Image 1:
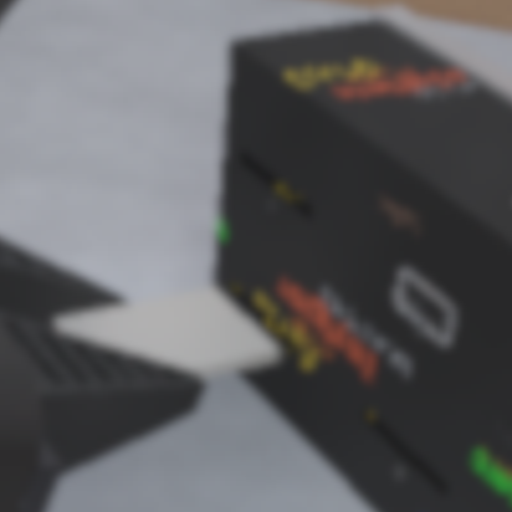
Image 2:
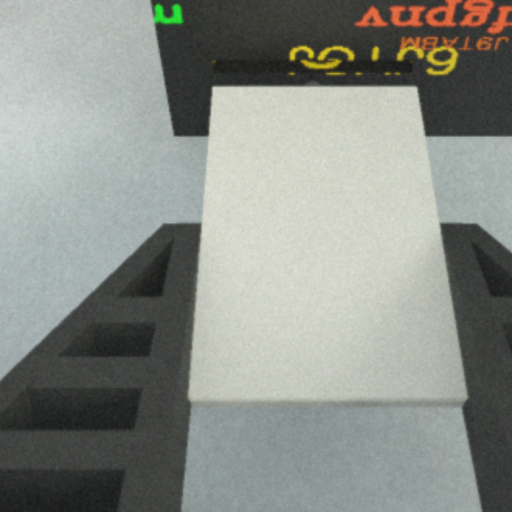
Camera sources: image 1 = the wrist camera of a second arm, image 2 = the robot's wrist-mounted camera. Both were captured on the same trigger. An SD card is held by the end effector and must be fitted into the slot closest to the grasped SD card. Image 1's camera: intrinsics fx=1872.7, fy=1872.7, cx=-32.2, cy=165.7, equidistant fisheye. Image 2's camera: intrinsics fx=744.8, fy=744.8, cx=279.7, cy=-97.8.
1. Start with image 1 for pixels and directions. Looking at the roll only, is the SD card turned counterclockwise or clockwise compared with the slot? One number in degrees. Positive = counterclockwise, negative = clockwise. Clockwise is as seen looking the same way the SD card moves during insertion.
0
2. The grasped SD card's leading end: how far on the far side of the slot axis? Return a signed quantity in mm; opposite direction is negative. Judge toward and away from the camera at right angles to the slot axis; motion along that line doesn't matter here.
0.0
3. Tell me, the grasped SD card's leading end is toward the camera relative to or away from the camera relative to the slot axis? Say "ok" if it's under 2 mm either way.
ok
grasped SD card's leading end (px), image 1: [246, 322]
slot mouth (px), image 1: [262, 318]
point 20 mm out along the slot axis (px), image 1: [162, 339]
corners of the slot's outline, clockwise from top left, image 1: [230, 280], [298, 344], [297, 357], [229, 293]
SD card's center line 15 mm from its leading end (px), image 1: [170, 338]
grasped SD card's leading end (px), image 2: [314, 90]
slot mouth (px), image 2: [312, 66]
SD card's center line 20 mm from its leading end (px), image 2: [321, 262]
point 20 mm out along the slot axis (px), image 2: [319, 227]
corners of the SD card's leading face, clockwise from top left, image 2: [213, 85], [416, 85], [414, 95], [214, 95]
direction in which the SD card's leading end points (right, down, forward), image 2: [0.00, -0.66, 0.75]
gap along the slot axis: 3.4 mm
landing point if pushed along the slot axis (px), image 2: [313, 66]
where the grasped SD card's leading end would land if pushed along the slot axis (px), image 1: [263, 318]
